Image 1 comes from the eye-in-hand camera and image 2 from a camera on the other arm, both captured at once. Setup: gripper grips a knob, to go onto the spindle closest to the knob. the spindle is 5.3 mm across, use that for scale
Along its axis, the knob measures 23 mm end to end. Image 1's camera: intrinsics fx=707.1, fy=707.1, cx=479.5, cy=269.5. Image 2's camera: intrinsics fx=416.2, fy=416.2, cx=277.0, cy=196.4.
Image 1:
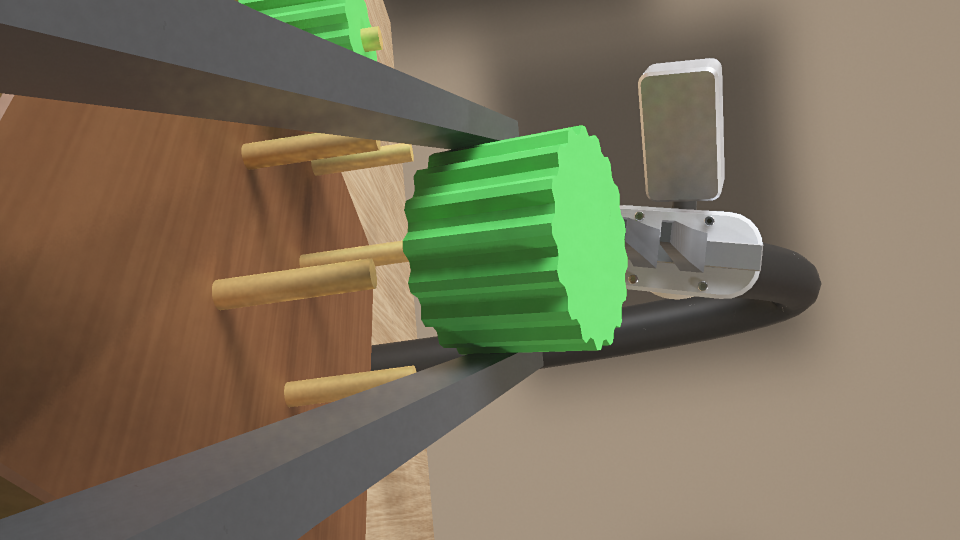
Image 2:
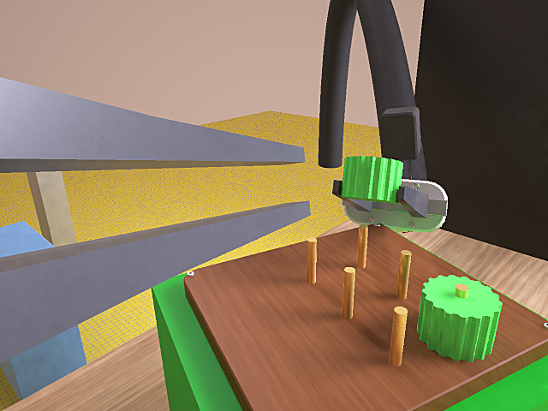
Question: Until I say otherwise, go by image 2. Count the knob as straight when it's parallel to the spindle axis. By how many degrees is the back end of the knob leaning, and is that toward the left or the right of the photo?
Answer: 3°, toward the right.

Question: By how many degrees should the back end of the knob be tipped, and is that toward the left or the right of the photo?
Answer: 3°, toward the left.

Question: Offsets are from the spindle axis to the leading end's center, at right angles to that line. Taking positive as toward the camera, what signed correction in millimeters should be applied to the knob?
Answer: +3.4 mm

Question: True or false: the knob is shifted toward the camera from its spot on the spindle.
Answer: False

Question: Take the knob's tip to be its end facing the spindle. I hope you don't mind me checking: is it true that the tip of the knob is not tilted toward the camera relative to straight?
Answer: No

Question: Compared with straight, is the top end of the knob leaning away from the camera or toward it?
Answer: Away

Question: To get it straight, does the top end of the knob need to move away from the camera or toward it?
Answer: Toward

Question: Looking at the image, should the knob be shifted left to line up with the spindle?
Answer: Yes
